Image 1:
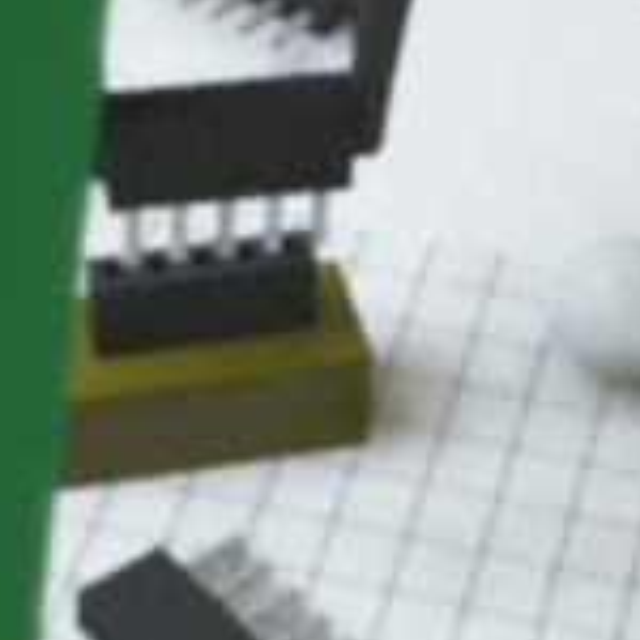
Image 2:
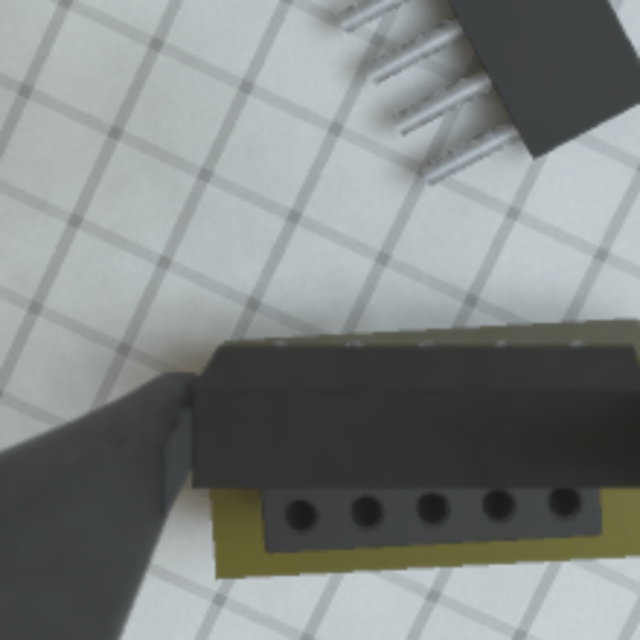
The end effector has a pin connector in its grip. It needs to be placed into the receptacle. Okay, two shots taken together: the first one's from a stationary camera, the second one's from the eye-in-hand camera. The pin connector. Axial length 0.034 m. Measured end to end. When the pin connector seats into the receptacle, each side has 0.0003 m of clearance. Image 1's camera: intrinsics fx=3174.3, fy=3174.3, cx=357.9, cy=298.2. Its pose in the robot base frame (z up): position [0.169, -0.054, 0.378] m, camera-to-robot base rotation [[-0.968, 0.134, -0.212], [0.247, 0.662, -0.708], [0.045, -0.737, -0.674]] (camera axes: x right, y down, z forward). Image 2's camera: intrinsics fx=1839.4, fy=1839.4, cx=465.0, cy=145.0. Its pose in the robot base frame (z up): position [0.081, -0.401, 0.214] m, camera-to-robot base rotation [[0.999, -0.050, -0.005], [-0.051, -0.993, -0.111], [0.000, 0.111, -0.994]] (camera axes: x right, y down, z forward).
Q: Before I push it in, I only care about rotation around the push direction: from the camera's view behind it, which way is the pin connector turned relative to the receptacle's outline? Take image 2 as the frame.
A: Clockwise

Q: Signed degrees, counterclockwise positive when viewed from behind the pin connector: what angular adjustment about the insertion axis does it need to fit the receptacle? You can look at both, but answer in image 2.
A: +3

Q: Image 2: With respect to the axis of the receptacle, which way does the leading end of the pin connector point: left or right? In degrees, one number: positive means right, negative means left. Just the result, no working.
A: 0

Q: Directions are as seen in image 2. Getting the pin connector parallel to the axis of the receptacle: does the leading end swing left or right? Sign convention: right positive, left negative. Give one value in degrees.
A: 0

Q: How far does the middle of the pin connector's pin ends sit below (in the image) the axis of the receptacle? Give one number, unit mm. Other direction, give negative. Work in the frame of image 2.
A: -24.2

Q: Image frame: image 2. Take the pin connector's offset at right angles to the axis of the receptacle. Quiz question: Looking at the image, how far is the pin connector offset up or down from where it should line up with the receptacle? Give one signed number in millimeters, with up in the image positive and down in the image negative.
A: +24.2 mm
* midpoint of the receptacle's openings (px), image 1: [201, 257]
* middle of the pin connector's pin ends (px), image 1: [225, 250]
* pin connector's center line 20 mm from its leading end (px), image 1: [227, 159]
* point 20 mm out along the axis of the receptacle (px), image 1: [203, 172]
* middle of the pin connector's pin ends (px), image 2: [429, 356]
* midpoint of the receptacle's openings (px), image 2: [431, 509]
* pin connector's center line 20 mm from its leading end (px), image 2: [424, 402]
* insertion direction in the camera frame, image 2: [0.00, -0.11, 0.99]
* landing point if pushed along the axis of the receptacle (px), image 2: [432, 312]
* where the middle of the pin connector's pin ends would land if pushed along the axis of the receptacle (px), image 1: [223, 349]
